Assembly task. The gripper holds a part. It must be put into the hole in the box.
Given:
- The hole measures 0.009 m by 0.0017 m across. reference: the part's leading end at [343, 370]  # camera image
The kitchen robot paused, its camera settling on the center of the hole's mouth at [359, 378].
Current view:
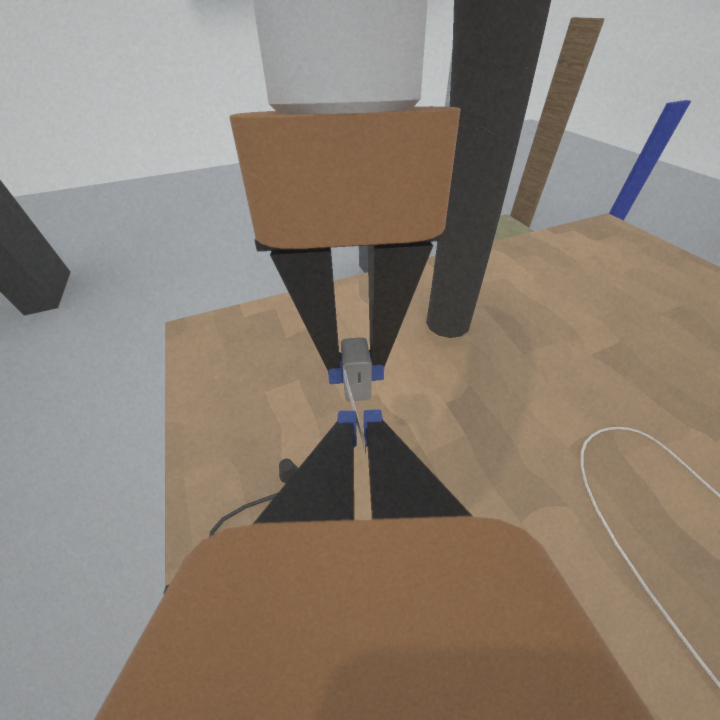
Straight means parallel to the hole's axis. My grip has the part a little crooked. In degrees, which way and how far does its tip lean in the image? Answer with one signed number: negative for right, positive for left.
8°
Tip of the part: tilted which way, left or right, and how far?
8° to the left
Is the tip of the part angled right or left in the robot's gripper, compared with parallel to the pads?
left
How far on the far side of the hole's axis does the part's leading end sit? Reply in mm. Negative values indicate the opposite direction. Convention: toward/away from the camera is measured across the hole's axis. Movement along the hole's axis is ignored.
-8
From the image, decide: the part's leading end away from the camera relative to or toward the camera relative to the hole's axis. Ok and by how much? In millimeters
toward, 8 mm
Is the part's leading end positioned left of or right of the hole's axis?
left
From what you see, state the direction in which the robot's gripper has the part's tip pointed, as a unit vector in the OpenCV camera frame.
[-0.23, -0.65, 0.72]
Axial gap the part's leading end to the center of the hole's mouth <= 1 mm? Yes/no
yes
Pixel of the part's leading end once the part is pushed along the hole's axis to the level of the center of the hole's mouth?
[343, 369]
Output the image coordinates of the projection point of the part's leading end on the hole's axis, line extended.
[359, 378]
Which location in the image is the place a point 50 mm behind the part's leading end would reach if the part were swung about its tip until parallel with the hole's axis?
[349, 441]
